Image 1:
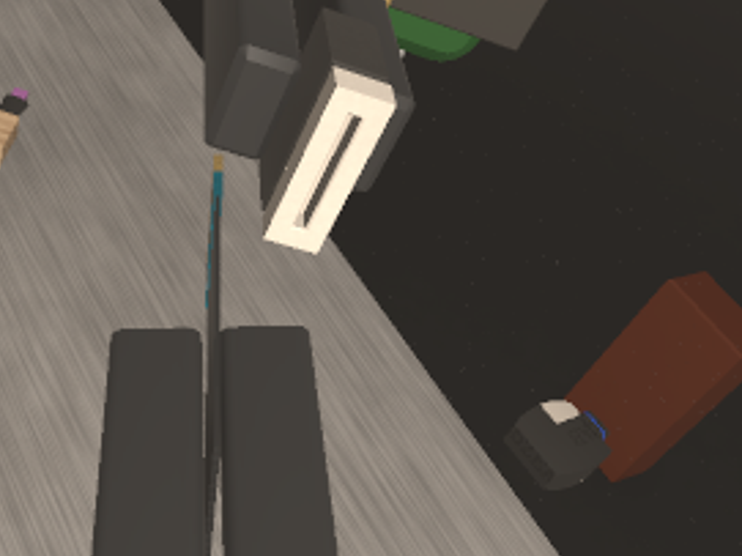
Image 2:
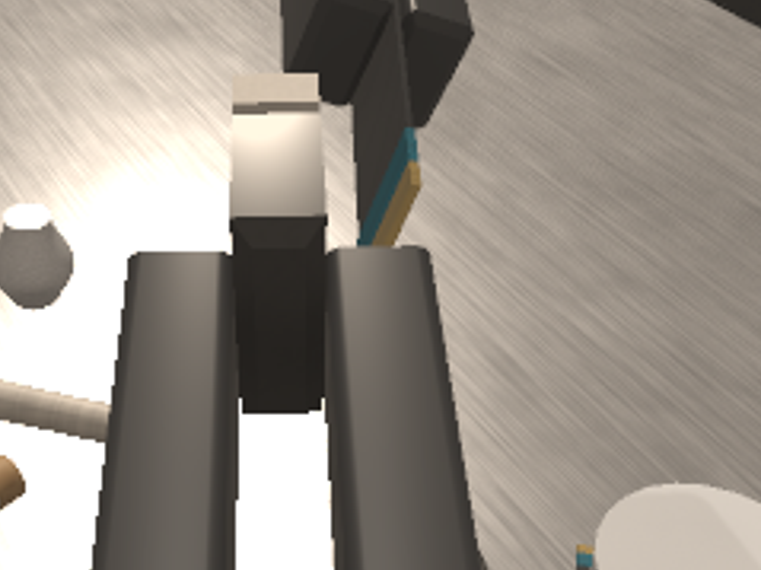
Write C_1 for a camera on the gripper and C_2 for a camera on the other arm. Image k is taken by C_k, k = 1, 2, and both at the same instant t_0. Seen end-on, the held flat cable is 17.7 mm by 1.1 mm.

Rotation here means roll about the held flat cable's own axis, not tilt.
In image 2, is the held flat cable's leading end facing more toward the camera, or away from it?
Toward

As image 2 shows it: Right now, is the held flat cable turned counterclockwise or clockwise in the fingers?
Counterclockwise

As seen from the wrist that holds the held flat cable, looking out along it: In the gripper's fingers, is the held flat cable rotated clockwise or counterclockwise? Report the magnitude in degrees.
Clockwise, 4°

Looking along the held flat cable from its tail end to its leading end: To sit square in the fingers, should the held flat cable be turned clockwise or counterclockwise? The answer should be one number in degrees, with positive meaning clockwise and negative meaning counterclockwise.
-4

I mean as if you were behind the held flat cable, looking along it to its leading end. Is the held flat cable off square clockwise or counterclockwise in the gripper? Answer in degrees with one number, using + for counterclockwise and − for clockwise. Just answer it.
-4
